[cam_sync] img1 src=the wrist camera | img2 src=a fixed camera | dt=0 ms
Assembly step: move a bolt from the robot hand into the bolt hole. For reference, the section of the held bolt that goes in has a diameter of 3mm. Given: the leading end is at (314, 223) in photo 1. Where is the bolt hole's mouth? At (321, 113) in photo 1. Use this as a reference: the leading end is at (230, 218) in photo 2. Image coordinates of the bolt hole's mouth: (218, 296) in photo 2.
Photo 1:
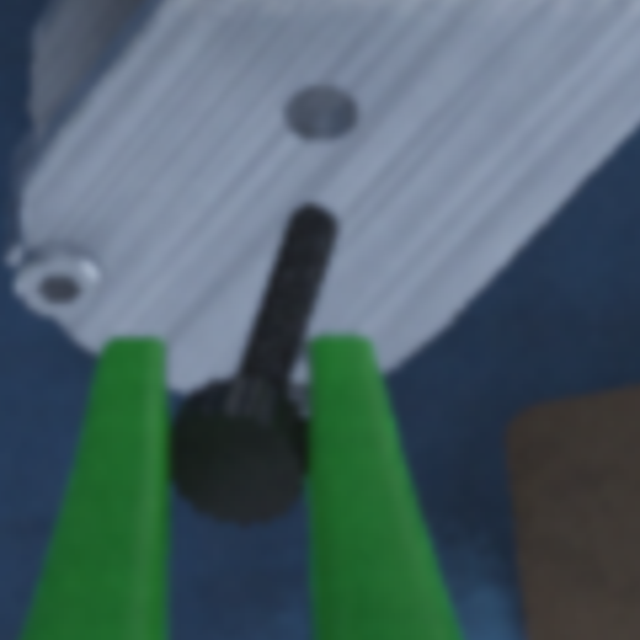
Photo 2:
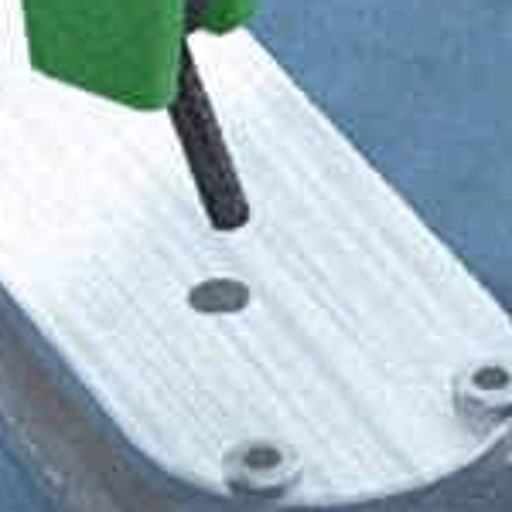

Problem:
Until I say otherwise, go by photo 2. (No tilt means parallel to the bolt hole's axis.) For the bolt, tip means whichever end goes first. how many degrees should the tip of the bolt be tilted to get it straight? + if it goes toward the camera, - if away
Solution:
+7°
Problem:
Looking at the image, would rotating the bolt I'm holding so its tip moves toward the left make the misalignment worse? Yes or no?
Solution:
No
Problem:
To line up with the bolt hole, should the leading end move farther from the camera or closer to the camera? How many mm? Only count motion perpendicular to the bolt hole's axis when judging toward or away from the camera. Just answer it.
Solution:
farther, 1.4 mm
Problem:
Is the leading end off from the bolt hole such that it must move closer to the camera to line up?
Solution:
no
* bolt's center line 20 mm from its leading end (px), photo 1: (238, 451)
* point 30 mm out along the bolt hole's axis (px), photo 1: (340, 511)
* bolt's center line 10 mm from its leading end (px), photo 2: (190, 111)
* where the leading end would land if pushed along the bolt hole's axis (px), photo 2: (235, 308)
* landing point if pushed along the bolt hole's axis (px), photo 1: (310, 135)
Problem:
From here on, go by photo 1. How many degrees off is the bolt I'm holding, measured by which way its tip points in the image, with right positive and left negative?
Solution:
12°
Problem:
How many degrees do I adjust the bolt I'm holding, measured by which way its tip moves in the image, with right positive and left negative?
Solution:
-12°
